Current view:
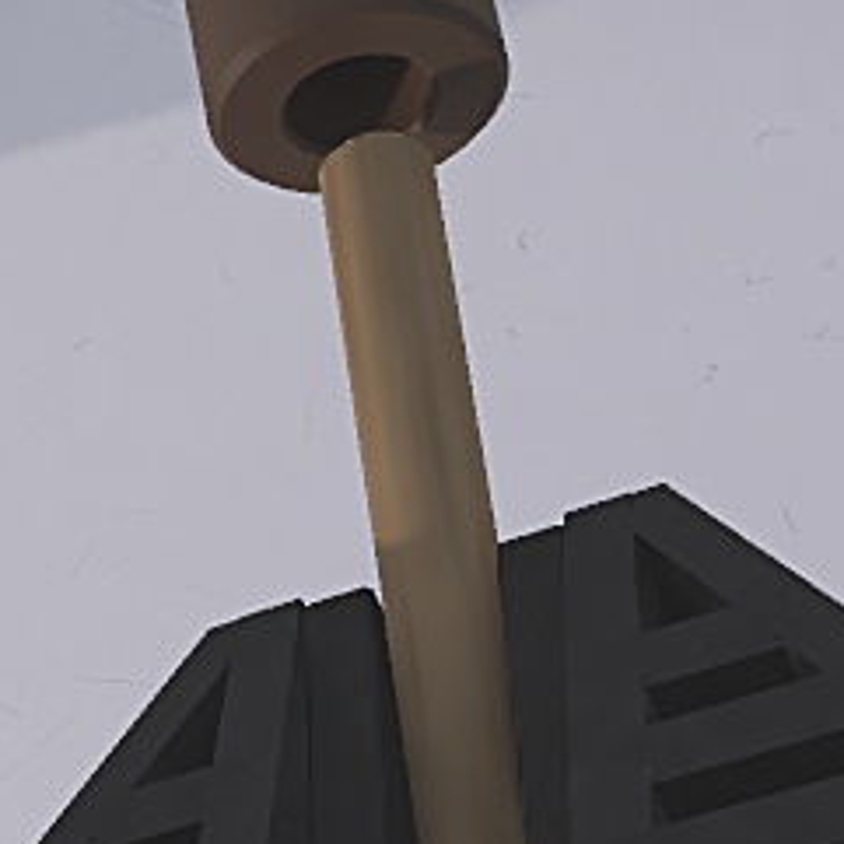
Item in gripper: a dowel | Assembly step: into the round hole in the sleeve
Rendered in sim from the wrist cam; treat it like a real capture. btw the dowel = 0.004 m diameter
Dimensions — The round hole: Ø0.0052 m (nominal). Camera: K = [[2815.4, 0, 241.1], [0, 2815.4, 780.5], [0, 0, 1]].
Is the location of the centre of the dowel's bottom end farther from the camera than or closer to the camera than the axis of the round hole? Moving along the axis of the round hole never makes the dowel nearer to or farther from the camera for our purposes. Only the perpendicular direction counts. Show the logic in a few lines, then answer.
Tip at (374, 157), round hole at (360, 107)
Gap along the axis ≈ 1.6 mm
Pushed straight in, it lands at (366, 120)
Its miss has a component of 14.1 px farther from the camera
Scale that way ≈ 17.38 px/mm
Offset = 14.1 / 17.38 = 0.8 mm
=> farther

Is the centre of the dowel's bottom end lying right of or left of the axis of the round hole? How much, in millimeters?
0.1 mm right
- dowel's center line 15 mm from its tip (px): (434, 532)
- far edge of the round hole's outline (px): (369, 151)
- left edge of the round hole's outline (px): (287, 124)
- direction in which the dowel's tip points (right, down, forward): [-0.11, -0.91, 0.40]
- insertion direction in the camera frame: [-0.15, -0.90, 0.40]
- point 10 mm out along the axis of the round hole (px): (411, 347)
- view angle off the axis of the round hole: 53 degrees
